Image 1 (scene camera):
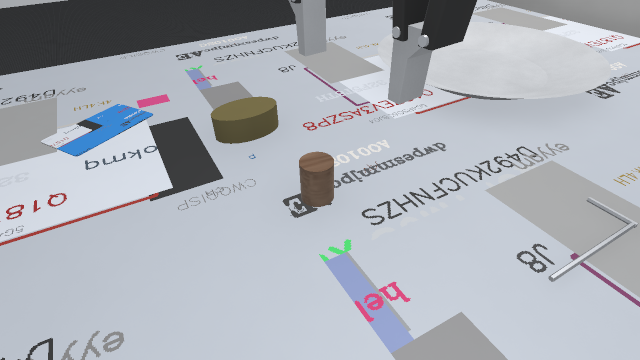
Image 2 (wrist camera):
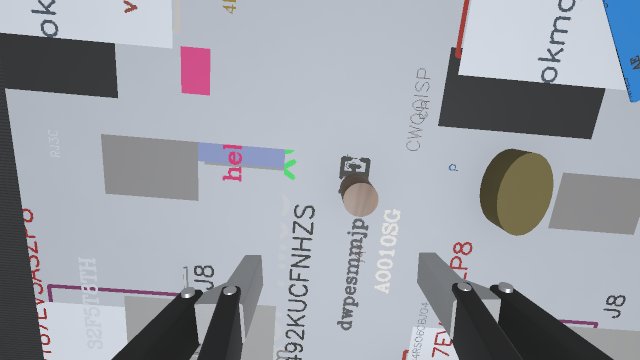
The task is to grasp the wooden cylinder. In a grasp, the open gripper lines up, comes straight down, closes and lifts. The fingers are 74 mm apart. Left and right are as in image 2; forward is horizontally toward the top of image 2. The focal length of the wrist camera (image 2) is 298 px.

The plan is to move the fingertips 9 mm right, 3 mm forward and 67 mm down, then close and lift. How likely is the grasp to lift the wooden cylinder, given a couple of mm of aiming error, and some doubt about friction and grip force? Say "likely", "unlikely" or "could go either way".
could go either way
